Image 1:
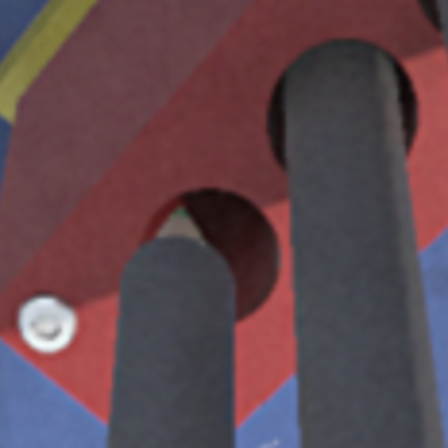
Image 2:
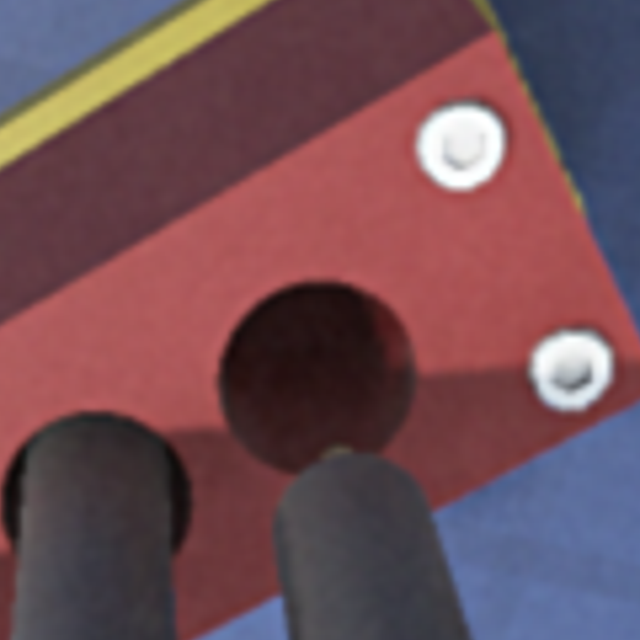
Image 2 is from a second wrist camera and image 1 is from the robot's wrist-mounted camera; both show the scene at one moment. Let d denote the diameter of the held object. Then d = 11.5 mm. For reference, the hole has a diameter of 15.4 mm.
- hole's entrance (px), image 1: (210, 260)
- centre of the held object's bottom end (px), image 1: (180, 214)
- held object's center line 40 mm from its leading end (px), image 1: (172, 425)
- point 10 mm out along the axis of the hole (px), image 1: (209, 308)
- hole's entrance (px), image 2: (317, 380)
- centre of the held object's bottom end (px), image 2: (333, 452)
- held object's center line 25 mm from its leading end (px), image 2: (363, 577)
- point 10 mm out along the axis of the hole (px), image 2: (327, 424)
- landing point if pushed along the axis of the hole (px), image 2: (333, 451)
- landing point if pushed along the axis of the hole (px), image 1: (180, 213)

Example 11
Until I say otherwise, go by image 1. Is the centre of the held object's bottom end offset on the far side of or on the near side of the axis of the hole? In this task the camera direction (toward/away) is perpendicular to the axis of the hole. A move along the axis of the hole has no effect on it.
near side

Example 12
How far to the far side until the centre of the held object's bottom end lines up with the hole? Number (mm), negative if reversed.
4.8

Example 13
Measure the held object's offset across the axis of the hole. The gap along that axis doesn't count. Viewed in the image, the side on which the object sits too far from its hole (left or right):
Left

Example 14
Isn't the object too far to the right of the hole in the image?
No

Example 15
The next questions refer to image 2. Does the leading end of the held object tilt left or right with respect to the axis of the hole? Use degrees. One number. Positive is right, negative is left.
0

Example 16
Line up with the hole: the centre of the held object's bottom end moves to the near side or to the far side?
near side

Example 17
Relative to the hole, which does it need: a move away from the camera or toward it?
toward
